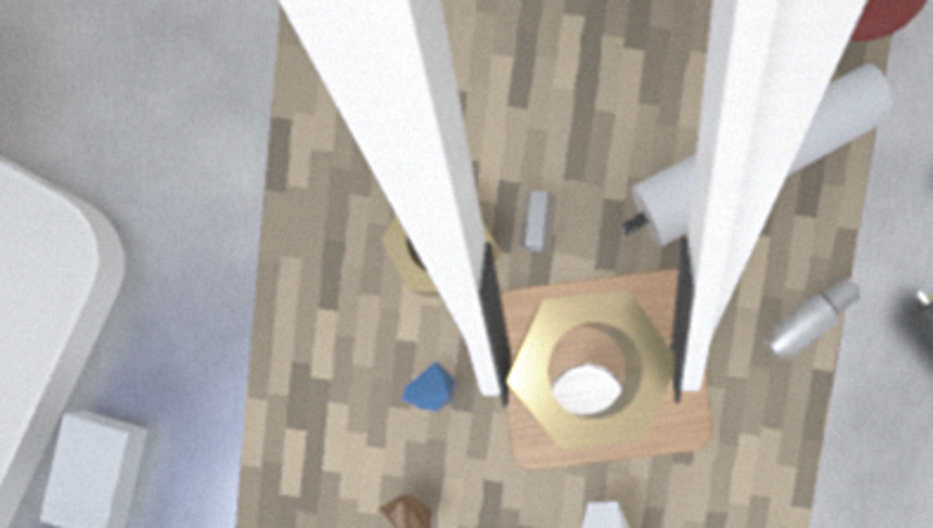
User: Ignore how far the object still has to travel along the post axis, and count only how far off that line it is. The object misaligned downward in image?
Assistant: No
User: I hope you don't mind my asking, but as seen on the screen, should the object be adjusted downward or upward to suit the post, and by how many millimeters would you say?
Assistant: Downward, 10.0 mm
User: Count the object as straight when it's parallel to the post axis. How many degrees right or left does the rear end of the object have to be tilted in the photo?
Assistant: 11° left.
